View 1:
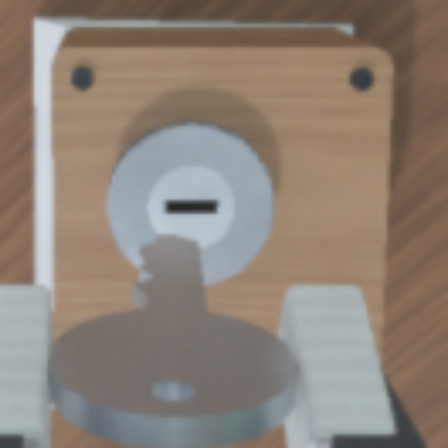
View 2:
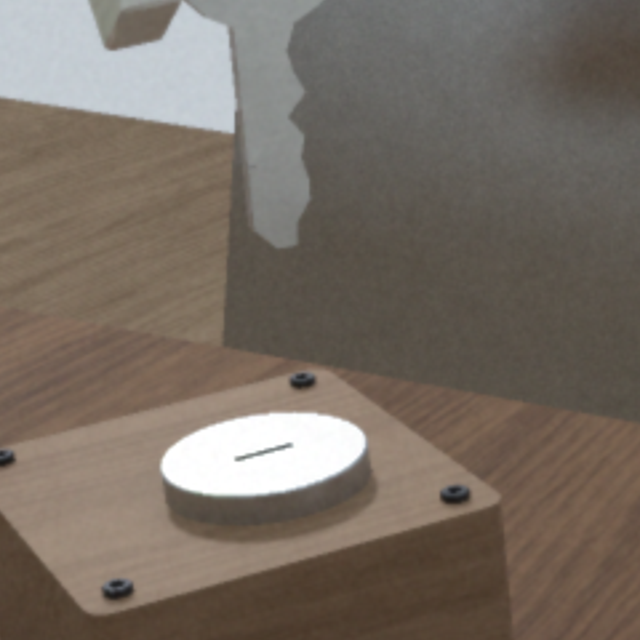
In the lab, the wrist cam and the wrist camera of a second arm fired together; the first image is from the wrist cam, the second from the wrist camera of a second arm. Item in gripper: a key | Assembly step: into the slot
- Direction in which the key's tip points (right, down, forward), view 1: [0.05, -0.14, 0.99]
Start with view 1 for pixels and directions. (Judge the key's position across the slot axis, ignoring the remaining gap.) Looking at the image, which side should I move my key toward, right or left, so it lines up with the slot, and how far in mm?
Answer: Right, 5.0 mm
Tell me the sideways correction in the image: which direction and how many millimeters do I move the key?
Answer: Right, 5.0 mm
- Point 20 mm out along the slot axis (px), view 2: [244, 315]
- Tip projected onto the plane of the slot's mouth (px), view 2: [312, 449]
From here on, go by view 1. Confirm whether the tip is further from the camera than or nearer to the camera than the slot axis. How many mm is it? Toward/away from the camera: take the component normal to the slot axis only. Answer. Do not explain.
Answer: Nearer, 4.8 mm
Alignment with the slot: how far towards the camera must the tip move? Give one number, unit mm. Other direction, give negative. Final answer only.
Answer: -4.8
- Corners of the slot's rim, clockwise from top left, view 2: [230, 457], [290, 441], [297, 447], [236, 463]
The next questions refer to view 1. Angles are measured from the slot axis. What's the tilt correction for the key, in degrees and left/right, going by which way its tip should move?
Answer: 2° left
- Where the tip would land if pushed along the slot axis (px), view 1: [157, 187]
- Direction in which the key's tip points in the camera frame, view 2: [0.07, 0.88, 0.47]
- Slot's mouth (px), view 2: [263, 452]
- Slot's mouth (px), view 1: [191, 207]
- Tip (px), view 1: [166, 241]
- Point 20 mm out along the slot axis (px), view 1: [201, 245]
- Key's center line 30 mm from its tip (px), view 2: [262, 14]
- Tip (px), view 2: [285, 245]
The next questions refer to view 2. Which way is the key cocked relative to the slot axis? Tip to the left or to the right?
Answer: Left
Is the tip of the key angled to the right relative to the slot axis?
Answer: No
